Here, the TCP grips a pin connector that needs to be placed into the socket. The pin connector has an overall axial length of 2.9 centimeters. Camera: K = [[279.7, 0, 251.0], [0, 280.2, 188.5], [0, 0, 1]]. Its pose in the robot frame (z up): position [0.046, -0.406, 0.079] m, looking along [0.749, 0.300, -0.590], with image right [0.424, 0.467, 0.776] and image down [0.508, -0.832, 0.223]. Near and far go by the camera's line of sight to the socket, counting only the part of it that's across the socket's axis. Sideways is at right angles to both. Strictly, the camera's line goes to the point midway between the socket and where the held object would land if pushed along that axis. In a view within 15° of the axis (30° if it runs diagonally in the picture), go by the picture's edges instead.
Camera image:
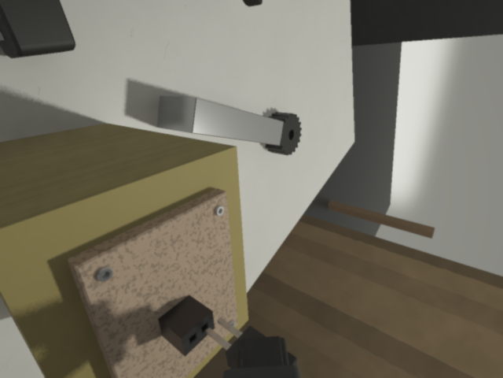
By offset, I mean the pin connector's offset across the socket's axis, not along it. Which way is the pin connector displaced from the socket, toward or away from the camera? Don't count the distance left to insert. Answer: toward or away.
away

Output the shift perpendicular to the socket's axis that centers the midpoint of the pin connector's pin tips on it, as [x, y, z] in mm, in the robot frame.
[-2.7, -4.0, 0.0]

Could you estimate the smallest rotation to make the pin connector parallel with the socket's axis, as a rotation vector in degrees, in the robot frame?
[-1, 1, 0]

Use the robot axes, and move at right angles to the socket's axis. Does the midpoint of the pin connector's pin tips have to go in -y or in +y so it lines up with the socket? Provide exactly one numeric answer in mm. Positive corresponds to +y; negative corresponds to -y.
-4.0

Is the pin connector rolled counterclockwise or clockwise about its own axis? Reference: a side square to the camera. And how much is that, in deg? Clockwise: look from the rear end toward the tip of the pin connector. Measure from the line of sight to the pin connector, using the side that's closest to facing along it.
25° clockwise
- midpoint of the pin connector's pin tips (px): [213, 325]
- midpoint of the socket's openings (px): [199, 333]
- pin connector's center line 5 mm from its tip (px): [224, 333]
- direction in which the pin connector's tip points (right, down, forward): [-0.76, -0.23, 0.61]
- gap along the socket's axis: 1.8 mm
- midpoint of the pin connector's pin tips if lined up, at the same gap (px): [202, 336]
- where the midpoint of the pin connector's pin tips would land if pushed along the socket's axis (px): [209, 322]
